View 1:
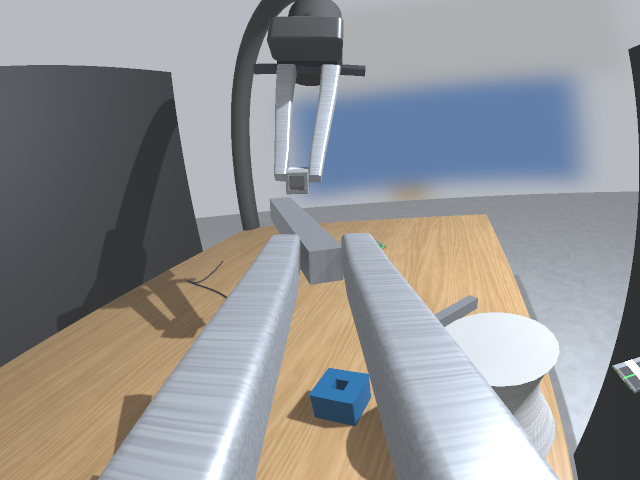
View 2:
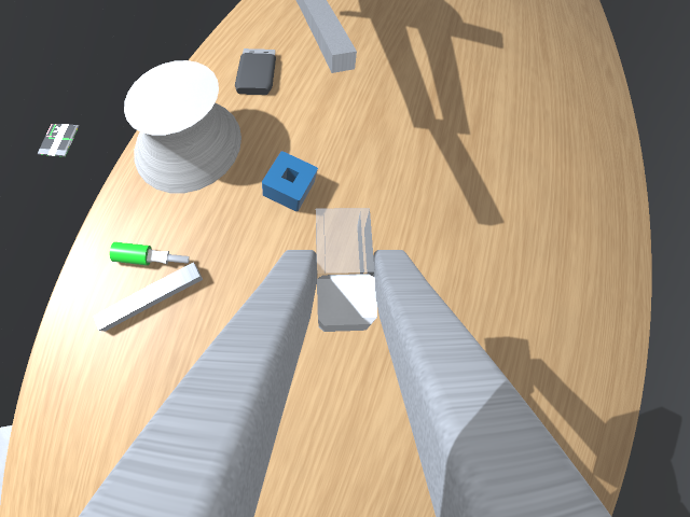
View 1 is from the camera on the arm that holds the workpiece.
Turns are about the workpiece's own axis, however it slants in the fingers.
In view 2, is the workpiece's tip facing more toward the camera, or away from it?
Toward
